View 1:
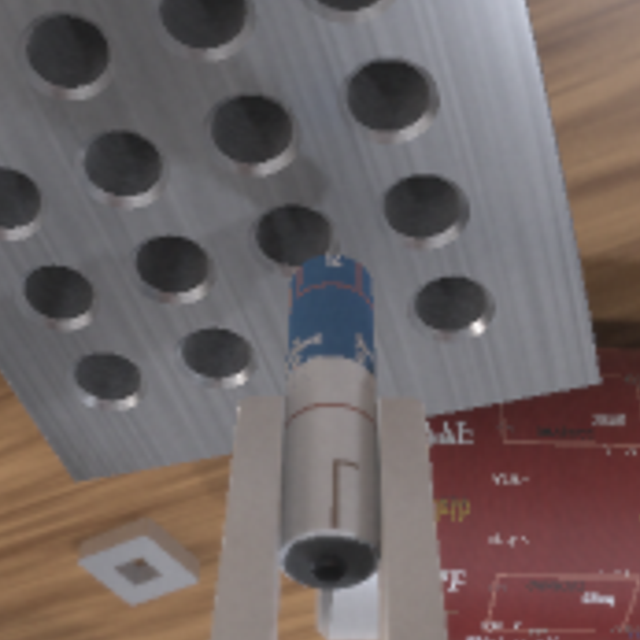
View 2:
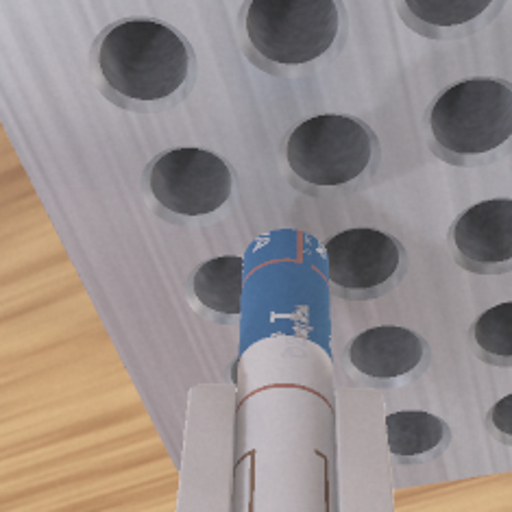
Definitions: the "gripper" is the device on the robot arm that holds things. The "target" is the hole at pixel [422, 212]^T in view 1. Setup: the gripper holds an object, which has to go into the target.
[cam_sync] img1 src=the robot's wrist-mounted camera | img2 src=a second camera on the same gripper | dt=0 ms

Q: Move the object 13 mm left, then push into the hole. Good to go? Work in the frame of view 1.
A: Not yet. That move goes the wrong way. Move the object 13 mm right. Then slide it straight in.
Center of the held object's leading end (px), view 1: (331, 284)
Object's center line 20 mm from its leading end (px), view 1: (331, 395)
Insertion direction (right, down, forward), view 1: [0.05, -0.72, 0.69]
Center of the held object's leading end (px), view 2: (285, 260)
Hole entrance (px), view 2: (190, 187)
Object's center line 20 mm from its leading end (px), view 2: (284, 376)
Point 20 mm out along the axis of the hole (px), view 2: (180, 287)
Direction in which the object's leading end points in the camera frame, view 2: [0.05, -0.72, 0.69]
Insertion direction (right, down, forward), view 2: [0.05, -0.72, 0.69]
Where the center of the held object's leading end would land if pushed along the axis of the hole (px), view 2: (286, 186)
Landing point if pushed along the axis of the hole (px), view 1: (331, 214)
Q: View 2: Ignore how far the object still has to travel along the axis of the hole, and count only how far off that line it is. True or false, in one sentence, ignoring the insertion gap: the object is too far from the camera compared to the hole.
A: False, it is not too far from the camera.
